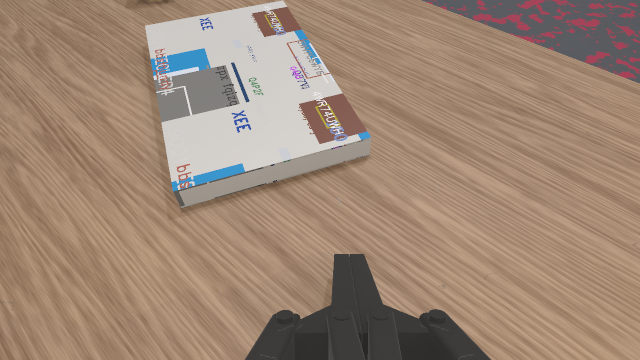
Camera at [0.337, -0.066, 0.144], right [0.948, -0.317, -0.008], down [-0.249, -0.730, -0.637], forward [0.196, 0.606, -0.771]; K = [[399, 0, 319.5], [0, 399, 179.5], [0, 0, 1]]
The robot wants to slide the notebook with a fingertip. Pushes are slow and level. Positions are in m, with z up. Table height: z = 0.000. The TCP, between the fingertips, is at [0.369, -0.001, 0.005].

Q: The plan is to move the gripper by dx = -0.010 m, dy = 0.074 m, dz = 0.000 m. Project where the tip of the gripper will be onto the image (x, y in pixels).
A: [274, 141]

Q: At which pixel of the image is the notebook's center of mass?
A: [242, 82]

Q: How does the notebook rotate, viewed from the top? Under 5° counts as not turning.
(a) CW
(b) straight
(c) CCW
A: b

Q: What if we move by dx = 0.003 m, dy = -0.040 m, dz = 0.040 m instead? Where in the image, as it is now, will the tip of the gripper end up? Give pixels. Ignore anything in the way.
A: [428, 327]

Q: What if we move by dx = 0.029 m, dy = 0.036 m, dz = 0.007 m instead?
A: [381, 167]
